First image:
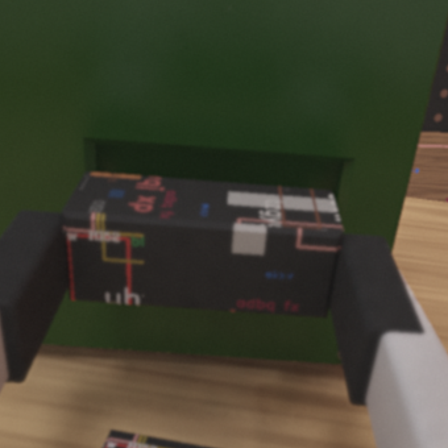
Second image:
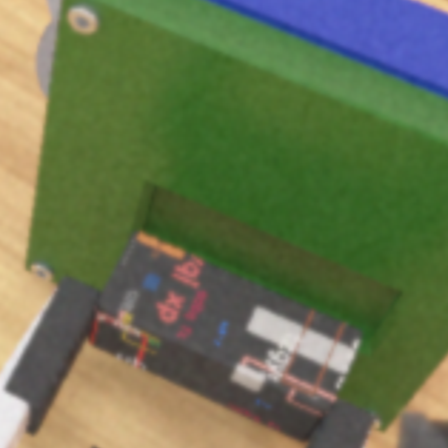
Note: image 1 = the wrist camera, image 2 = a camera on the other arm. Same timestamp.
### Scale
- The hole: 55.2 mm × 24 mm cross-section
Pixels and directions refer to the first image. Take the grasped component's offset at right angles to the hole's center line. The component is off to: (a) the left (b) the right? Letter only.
a
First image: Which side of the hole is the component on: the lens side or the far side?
the lens side
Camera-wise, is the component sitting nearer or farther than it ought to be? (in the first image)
nearer
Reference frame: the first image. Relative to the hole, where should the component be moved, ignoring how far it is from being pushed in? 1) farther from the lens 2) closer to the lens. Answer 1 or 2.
1
